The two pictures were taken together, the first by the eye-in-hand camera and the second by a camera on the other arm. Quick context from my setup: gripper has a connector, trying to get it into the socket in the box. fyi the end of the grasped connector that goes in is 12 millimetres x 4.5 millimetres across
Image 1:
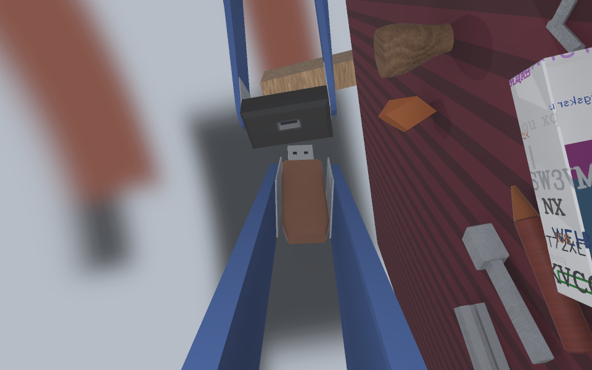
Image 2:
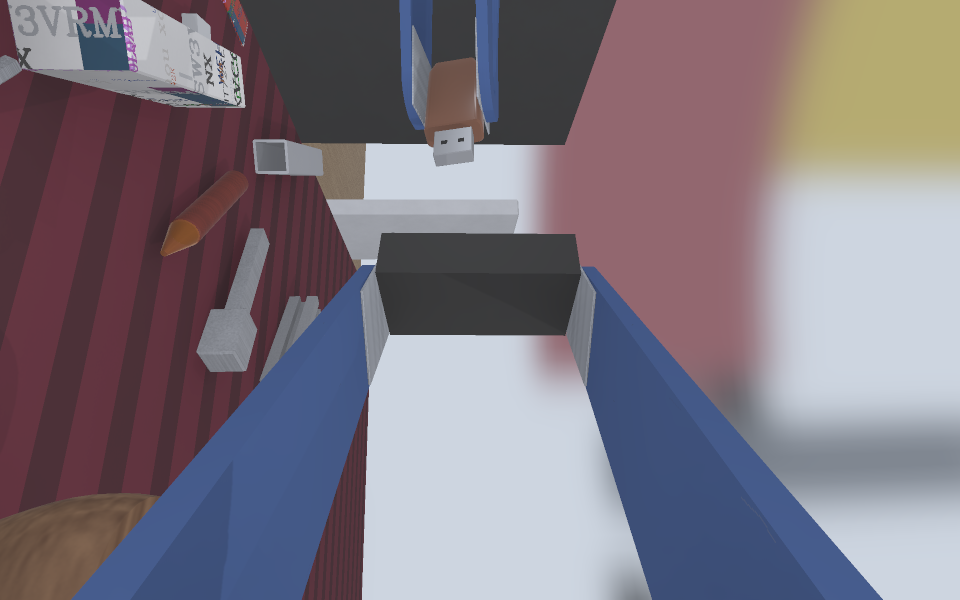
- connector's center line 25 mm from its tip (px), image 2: [454, 111]
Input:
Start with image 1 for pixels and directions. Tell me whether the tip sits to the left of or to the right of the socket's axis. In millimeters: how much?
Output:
5.3 mm right
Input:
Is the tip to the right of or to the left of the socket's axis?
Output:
right
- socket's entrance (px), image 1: [289, 125]
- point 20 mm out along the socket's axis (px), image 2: [475, 207]
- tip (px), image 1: [299, 148]
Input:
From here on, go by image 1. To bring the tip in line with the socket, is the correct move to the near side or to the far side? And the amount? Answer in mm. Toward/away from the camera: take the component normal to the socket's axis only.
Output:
10.4 mm to the far side
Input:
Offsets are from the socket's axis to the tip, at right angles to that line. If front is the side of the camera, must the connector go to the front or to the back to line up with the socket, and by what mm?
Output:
To the back, 10.4 mm.
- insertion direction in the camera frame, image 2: [0.00, 0.80, -0.60]
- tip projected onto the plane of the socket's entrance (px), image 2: [450, 232]
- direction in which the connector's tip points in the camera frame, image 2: [0.01, 0.80, -0.60]
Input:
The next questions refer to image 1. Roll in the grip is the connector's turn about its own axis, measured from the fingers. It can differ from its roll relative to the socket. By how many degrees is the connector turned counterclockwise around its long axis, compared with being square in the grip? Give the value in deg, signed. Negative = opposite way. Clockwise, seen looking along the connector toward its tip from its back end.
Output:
0
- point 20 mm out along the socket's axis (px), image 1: [289, 148]
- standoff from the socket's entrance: 31.2 mm
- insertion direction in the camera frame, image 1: [-0.03, -0.76, 0.65]
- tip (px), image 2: [453, 158]
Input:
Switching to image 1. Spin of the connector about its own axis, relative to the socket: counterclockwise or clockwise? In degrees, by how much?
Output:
9 degrees clockwise
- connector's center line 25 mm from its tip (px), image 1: [302, 186]
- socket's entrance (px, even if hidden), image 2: [475, 256]
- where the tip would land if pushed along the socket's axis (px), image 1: [297, 109]
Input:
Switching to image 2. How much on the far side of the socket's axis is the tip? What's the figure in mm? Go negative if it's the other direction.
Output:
-9.2
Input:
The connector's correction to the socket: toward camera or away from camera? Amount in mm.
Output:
Away from camera, 9.2 mm.
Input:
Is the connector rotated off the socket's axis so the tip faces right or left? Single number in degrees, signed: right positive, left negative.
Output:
+1
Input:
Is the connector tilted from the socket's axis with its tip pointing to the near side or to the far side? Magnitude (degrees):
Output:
0 degrees
